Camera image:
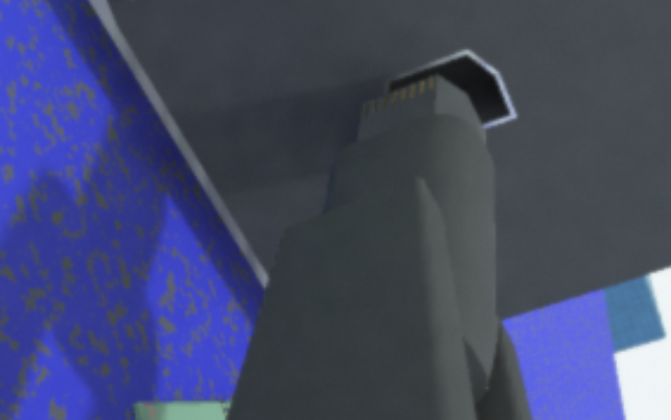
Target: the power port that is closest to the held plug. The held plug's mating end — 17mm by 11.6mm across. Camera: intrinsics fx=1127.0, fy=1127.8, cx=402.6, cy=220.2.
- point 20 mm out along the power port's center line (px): (447, 173)
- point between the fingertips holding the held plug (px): (403, 285)
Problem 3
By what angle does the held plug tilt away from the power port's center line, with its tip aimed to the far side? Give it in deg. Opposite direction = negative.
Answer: -2
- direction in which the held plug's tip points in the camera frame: [0.06, -0.60, 0.80]
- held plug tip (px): (417, 119)
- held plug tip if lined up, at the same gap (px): (443, 109)
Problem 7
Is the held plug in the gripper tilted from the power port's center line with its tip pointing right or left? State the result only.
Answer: right
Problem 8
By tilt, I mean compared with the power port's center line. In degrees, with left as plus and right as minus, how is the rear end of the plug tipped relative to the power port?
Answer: +3°
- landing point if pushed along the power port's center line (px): (416, 112)
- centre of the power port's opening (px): (442, 101)
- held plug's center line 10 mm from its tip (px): (413, 156)
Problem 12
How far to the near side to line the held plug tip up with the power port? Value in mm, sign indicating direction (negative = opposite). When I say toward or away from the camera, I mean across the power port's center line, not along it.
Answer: +1.6
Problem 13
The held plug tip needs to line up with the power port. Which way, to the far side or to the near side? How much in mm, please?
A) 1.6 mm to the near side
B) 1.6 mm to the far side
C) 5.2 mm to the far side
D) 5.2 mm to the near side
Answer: A
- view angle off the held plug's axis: 32°
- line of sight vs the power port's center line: 29°
